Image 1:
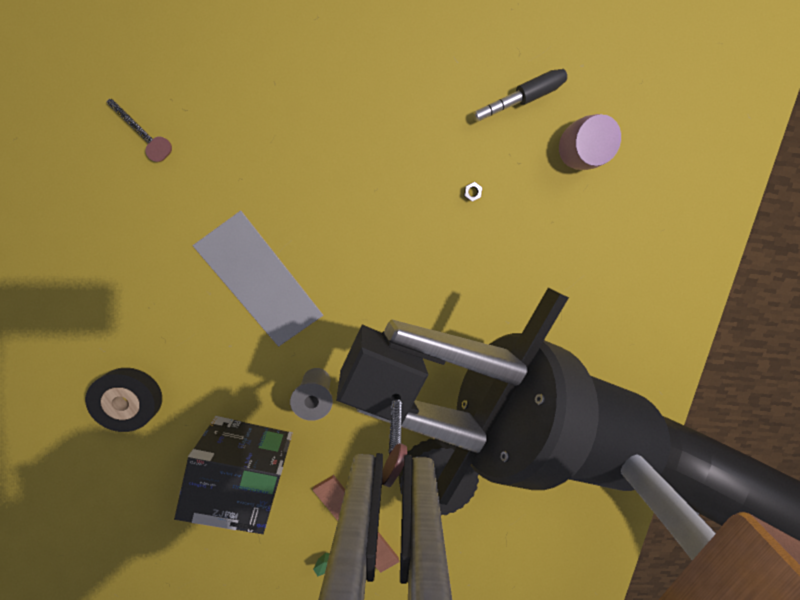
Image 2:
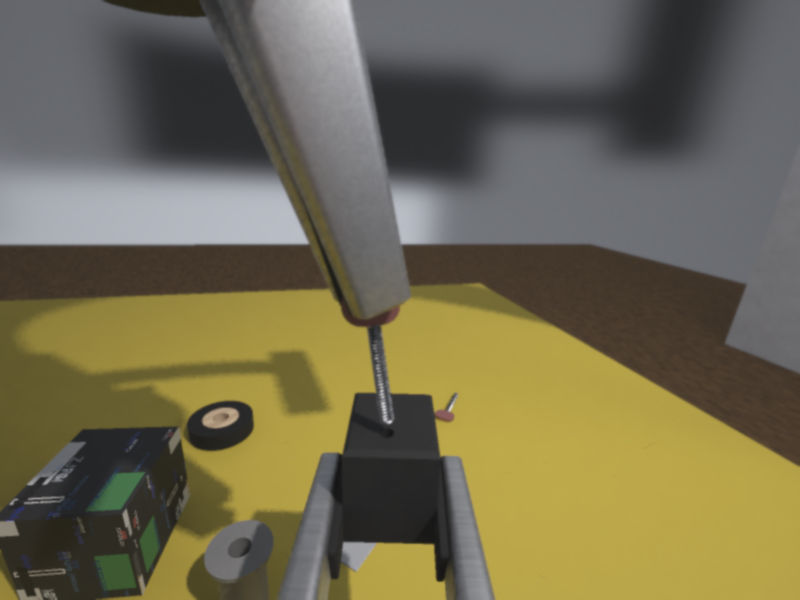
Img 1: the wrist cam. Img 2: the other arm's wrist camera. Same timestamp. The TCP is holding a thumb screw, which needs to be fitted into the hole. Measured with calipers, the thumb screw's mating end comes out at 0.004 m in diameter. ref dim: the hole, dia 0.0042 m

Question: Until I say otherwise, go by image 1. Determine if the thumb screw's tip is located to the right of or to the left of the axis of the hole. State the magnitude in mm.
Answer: 0 mm
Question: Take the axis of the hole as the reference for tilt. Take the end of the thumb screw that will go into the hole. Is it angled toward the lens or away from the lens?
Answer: Toward the lens
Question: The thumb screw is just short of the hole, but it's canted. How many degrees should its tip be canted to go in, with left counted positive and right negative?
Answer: +7°
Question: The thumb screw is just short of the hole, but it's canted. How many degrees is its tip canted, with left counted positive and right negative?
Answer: -7°
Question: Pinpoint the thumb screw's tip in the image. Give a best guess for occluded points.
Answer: [396, 403]
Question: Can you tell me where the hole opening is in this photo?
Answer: [395, 398]
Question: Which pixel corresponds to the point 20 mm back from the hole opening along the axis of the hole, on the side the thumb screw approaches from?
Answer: [400, 425]
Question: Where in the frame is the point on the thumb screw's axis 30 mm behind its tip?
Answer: [393, 458]
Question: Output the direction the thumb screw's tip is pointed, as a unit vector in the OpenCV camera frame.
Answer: [0.02, -0.38, 0.93]
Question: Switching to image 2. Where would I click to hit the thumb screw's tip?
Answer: [387, 420]
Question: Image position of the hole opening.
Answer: [386, 432]
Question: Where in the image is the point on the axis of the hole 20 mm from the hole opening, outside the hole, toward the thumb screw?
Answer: [388, 367]
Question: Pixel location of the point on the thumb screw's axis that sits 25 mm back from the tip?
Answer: [374, 334]
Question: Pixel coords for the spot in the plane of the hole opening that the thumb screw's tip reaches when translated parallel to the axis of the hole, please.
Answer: [386, 432]
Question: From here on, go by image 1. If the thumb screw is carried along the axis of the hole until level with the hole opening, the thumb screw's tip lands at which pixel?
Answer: [395, 398]
